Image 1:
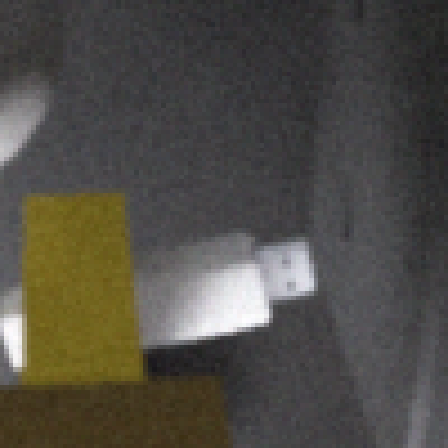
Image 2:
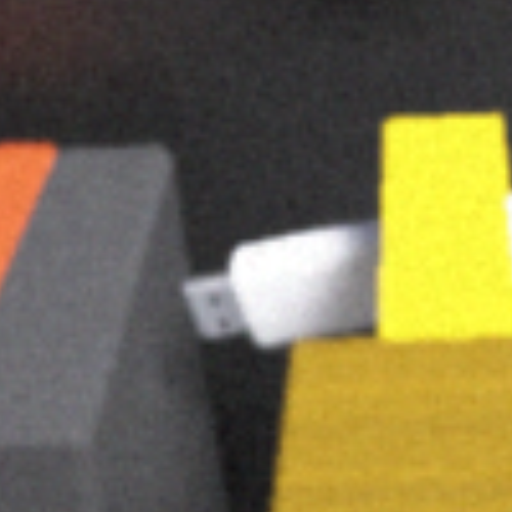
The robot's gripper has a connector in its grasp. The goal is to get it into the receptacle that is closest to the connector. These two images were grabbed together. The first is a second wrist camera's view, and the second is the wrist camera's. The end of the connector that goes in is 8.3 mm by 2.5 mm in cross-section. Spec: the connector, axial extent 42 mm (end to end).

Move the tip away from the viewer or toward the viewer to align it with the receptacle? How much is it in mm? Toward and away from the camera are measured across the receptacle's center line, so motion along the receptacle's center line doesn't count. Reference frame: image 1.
6.2 mm toward
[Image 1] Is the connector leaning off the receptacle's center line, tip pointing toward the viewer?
Yes
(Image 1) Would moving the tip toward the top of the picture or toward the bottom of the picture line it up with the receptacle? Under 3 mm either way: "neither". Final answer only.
Up
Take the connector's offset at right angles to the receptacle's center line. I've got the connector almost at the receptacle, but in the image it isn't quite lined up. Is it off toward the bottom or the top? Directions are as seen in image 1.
bottom
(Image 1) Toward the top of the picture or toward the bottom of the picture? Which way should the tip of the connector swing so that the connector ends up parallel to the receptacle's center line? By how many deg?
10° down
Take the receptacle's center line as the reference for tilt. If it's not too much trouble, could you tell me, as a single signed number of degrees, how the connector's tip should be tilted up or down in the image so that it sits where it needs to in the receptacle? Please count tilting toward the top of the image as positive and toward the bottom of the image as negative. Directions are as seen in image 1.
-10°
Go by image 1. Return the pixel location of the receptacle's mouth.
(348, 210)
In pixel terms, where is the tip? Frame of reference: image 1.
(311, 262)
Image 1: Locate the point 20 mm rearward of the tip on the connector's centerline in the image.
(165, 297)
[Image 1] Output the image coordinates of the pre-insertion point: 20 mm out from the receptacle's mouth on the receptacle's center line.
(195, 219)
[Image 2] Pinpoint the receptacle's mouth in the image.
(168, 377)
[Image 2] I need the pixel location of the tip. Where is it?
(194, 310)
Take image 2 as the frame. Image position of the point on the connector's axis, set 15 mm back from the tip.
(312, 286)
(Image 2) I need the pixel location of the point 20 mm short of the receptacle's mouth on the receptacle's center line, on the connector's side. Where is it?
(328, 373)
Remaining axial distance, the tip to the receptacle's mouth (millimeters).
4.2 mm
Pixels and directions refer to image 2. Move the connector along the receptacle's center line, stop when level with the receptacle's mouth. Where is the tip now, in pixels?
(160, 311)
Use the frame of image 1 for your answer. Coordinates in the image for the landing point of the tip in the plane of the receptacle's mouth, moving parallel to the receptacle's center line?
(341, 260)
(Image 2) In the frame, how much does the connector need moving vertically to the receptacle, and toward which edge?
8.2 mm, toward the bottom edge
